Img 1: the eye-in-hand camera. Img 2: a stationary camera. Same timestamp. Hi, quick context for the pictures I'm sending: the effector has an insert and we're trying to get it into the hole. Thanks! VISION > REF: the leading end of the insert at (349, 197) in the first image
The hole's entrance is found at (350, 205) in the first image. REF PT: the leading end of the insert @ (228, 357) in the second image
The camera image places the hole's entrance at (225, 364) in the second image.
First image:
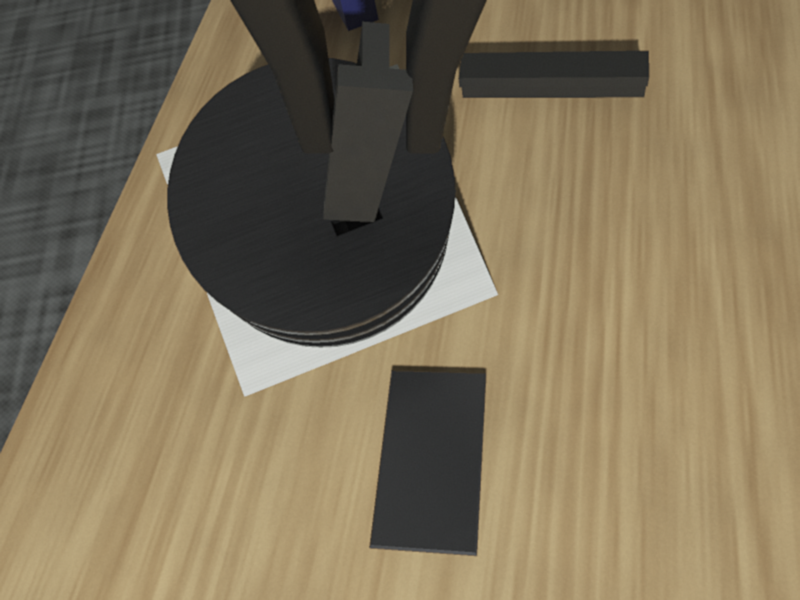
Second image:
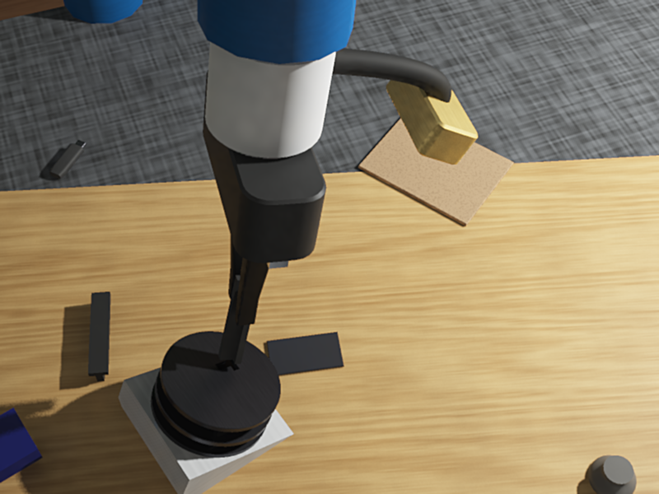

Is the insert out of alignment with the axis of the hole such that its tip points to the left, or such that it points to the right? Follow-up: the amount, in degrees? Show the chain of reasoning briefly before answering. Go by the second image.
Tip at (228, 357)
20 mm back along its center line: (234, 334)
If it were straight, that would be at (236, 337)
The difference has a component of 4.0 px to the left
At about 1.52 px/mm, that's 4.0 / 1.52 = 2.6 mm
Its rear end leans asin(2.6 / 20) = 7° that way, so its tip points to the right
=> Right, 7°
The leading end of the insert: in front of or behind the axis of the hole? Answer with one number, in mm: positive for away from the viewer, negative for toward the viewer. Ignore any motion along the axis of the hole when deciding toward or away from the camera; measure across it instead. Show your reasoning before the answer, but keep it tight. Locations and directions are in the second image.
The second image: tip at (228, 357), hole at (225, 364)
The first image: tip at (349, 197), hole at (350, 205)
Let g be the gap along the axis, d the offset away from the second image's camera, and s the offset to the right in the second image
s ≈ 0.1 mm
In the second image it looks 5.1 mm out along the axis: 0.68 g + 0.74 d = 5.1
In the first image it looks 2.2 mm out along the axis: 0.32 g - 0.64 d - 0.7 s = 2.2
Solving: g = 7.4 mm, d = 0.1 mm
=> 0.1
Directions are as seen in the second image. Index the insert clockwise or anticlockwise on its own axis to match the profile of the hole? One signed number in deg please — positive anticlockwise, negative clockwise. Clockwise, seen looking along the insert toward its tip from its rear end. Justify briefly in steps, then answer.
Across its tip, its midline runs from (218, 357) to (238, 356)
Matched to the hole, that would run from (220, 360) to (237, 354)
So it's rolled about 22° clockwise
=> 22
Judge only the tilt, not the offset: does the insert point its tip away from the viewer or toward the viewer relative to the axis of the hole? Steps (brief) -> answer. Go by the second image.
If it were straight, the insert would be seen about 43° from end-on
It's seen about 49° from end-on
Its rear end leans 49 - 43 = 6° away from the viewer, so its tip points toward the viewer
=> Toward
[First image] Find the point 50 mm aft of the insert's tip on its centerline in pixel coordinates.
(366, 104)
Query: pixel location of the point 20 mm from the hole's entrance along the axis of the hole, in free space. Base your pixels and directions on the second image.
(233, 345)
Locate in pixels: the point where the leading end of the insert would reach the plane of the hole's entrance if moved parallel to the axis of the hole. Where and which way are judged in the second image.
(225, 364)
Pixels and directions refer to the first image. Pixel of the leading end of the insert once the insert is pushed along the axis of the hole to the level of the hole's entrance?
(351, 205)
